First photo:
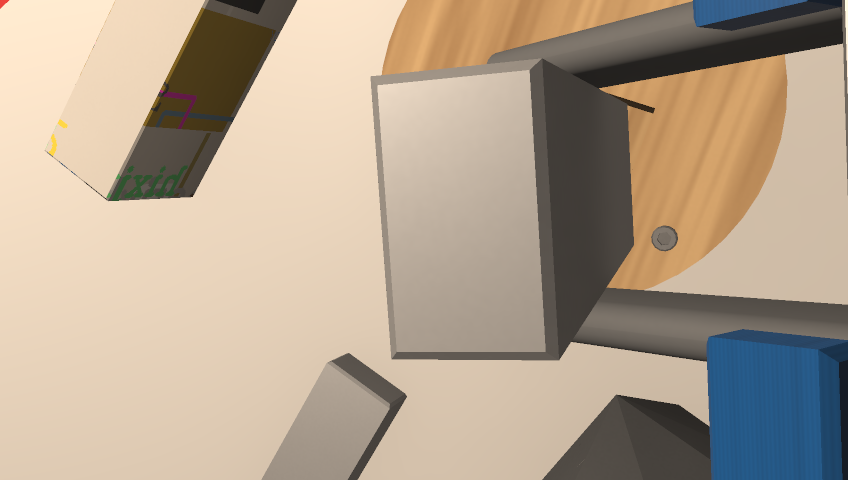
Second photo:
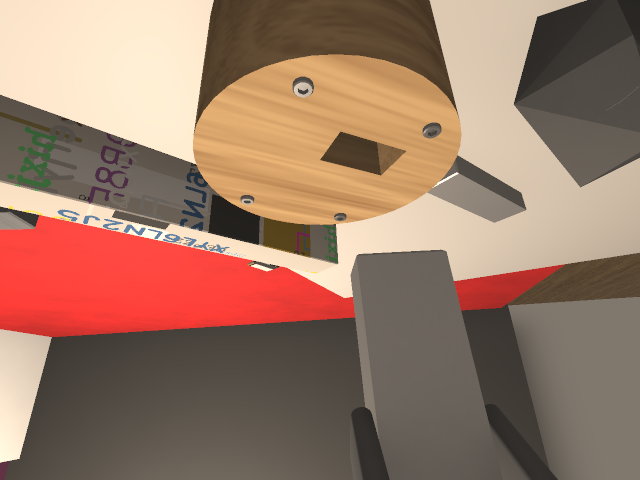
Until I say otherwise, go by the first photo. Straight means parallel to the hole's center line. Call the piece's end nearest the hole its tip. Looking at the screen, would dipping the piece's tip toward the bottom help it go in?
Yes
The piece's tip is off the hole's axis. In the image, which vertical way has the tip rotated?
Up
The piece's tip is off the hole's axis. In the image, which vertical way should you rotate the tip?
Down
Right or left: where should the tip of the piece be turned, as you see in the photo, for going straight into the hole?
right
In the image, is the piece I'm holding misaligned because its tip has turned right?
No
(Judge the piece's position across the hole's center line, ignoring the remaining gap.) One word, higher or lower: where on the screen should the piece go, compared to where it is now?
higher
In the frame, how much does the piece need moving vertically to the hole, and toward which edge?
5 mm, toward the top edge
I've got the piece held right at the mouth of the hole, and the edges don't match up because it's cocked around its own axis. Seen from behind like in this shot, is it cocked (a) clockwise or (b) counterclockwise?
b
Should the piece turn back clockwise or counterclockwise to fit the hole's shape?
clockwise
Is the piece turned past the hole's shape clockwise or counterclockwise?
counterclockwise
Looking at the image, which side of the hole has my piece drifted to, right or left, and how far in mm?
Right, 4 mm
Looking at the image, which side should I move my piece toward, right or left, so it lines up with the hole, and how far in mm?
Left, 4 mm
